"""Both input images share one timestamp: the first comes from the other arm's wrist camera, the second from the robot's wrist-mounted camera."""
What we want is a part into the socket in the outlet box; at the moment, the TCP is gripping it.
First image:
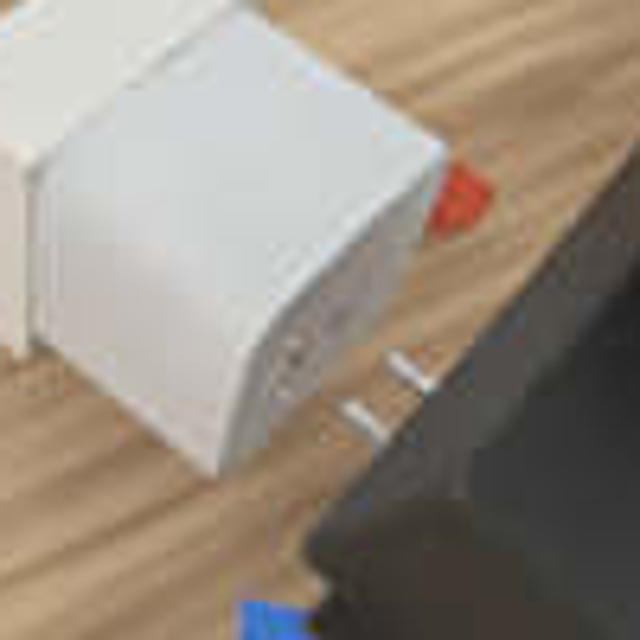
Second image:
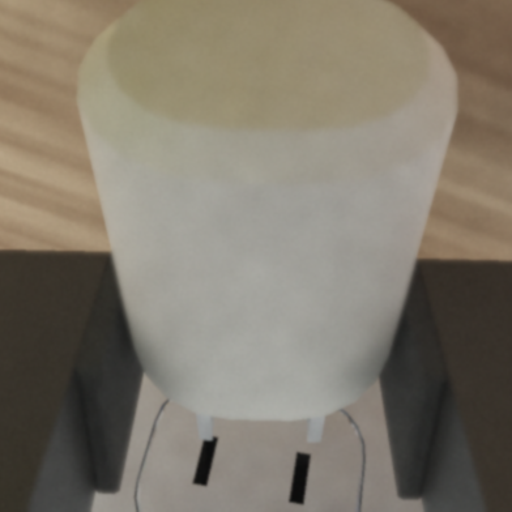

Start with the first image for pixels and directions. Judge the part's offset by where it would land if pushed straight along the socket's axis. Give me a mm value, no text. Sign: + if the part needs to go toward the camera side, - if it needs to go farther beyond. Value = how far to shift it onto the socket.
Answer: 1

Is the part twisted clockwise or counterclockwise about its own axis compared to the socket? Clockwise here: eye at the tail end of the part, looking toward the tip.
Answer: counterclockwise
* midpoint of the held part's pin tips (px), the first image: [366, 386]
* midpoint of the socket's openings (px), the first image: [318, 339]
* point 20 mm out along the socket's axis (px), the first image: [403, 405]
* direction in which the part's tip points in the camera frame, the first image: [-0.74, -0.62, 0.27]
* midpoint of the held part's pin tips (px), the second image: [260, 417]
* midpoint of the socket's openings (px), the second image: [252, 468]
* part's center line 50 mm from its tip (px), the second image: [267, 97]
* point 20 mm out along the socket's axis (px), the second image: [252, 398]
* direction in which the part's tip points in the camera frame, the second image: [-0.02, 0.67, 0.74]
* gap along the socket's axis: 12 mm
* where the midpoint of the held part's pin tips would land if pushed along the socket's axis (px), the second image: [259, 458]
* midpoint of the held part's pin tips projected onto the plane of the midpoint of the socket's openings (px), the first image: [314, 345]

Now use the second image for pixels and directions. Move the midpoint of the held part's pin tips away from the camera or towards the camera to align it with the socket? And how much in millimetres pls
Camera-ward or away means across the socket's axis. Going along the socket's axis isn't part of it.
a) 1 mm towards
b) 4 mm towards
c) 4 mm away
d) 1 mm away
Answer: a
